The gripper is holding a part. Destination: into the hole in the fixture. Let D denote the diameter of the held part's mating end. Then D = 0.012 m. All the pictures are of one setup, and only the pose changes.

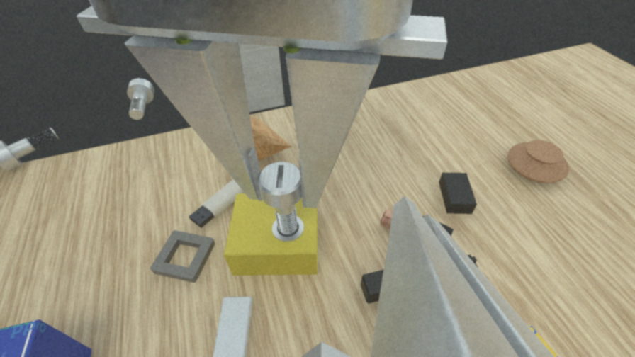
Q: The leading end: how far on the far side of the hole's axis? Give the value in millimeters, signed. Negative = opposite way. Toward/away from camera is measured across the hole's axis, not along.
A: 0
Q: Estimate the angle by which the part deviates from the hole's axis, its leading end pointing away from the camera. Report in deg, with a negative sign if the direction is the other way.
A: 0.0
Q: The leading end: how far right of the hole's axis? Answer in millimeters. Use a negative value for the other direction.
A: 0
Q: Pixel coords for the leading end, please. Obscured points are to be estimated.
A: x=287, y=226
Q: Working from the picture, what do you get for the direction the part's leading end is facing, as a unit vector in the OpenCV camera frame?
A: [0.02, 0.67, 0.74]
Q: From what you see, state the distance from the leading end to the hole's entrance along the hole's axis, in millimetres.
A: 1 mm

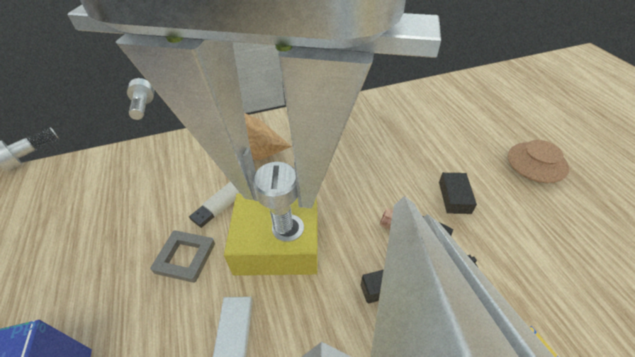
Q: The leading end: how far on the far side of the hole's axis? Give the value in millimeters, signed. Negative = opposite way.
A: 1
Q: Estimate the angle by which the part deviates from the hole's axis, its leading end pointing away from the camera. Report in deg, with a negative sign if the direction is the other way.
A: 2.0
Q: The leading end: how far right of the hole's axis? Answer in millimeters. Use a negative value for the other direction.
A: -3
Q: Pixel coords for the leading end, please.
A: x=282, y=225
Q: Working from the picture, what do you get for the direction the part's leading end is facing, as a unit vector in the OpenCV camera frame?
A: [0.00, 0.64, 0.77]
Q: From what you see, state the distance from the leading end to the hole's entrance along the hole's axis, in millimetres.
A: 2 mm

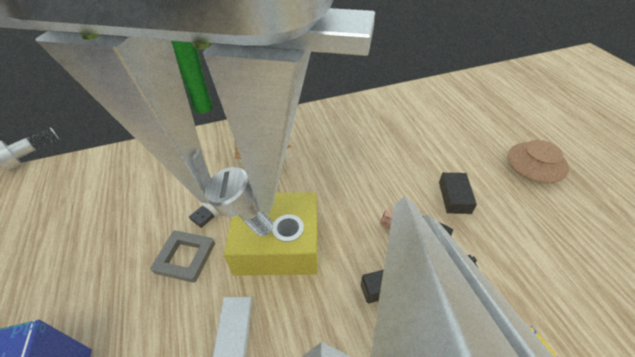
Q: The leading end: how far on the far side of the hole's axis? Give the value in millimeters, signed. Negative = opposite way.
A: -1
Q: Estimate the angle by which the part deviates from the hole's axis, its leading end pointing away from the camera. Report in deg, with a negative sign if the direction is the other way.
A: 1.1
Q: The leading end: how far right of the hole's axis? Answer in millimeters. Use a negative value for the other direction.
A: -13
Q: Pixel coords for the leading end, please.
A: x=264, y=227
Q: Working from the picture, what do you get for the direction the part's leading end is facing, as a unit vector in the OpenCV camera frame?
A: [0.30, 0.57, 0.77]
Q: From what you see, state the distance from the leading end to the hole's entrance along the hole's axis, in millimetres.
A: 7 mm

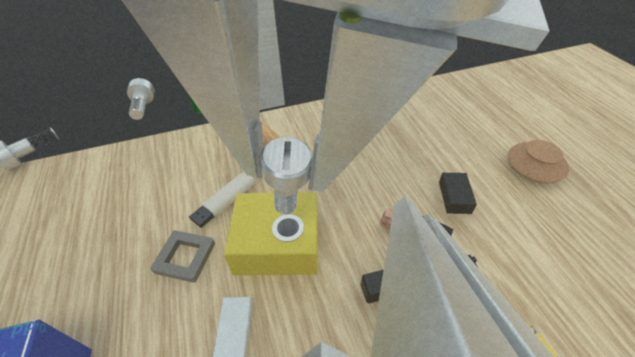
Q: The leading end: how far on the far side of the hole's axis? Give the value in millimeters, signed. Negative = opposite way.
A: -2
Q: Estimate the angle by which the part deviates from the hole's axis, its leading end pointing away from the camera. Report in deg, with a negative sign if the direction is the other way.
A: 9.7
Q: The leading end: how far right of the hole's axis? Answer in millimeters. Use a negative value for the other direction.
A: 1
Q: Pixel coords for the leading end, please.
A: x=285, y=205
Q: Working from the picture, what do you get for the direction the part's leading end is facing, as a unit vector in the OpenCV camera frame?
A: [-0.10, 0.55, 0.83]
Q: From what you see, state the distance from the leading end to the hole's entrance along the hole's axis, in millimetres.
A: 25 mm

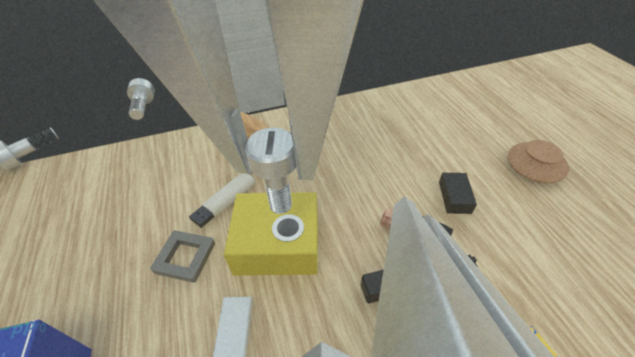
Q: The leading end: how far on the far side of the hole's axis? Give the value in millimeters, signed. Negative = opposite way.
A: -4
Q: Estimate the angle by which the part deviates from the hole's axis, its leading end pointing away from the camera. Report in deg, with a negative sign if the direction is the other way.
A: 0.0
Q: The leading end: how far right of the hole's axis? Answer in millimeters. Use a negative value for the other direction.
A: -2
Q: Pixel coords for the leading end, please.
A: x=280, y=205
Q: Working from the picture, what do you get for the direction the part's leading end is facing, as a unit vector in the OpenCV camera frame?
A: [0.02, 0.67, 0.74]
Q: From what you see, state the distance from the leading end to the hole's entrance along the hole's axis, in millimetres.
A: 27 mm

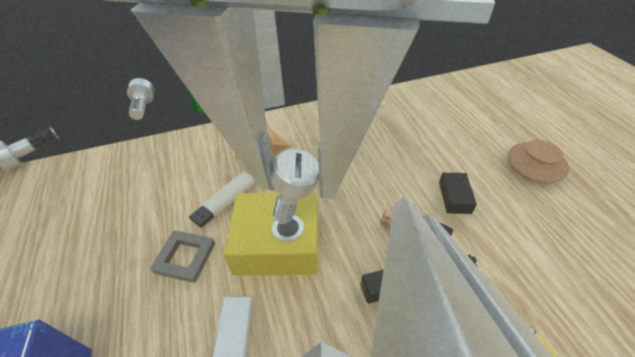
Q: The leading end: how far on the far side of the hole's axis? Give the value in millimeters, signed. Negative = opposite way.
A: 0
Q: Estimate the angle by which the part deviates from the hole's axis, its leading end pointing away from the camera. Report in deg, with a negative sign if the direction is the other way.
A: 6.3
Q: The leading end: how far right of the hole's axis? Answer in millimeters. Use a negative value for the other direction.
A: -2
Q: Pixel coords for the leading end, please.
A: x=282, y=215
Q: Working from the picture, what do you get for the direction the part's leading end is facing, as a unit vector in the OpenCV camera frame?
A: [-0.25, 0.61, 0.76]
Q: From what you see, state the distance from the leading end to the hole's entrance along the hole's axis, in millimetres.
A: 13 mm

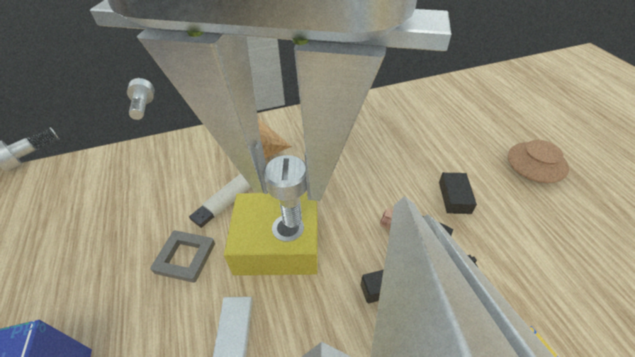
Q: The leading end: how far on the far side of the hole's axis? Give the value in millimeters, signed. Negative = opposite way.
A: 4
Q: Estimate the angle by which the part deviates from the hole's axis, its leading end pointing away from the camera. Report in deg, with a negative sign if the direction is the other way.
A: 0.0
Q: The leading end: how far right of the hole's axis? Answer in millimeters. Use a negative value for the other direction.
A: 3
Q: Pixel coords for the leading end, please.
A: x=292, y=220
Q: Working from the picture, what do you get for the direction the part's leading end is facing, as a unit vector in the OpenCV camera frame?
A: [0.02, 0.67, 0.74]
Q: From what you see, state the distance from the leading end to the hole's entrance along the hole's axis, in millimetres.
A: 1 mm

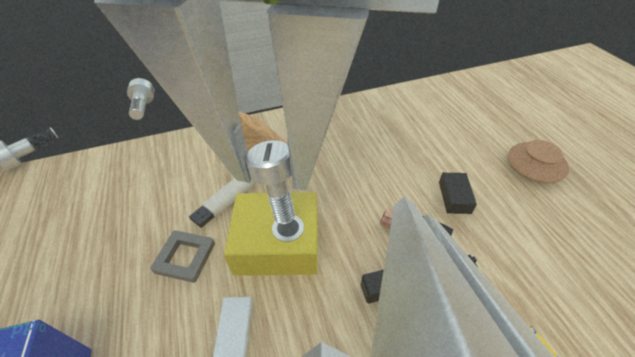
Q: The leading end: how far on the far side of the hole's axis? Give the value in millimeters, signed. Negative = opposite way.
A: -2
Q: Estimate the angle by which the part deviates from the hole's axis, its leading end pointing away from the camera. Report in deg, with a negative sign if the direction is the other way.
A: -10.1
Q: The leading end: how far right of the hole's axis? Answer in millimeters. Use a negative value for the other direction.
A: -1
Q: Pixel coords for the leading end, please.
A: x=284, y=217
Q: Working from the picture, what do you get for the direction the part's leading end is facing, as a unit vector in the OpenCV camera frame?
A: [0.12, 0.77, 0.62]
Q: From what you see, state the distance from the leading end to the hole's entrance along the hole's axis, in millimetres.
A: 14 mm
